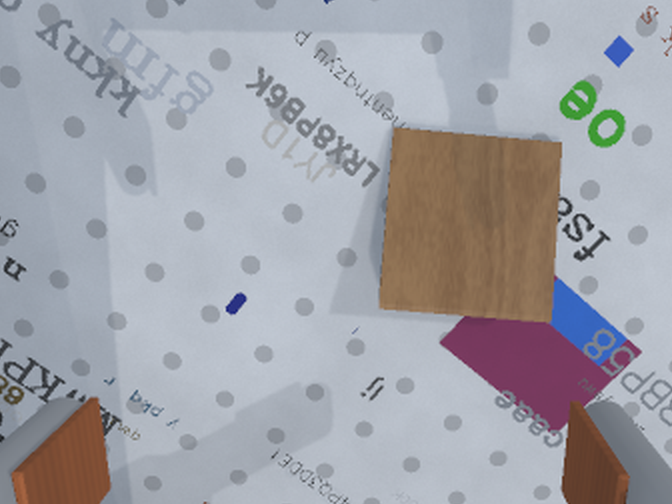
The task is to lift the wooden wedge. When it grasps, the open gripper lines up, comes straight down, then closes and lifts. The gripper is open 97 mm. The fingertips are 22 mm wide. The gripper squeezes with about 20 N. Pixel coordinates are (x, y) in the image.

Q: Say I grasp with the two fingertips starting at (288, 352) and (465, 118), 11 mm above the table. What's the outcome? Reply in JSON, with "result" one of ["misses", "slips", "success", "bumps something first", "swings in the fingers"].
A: {"result": "slips"}
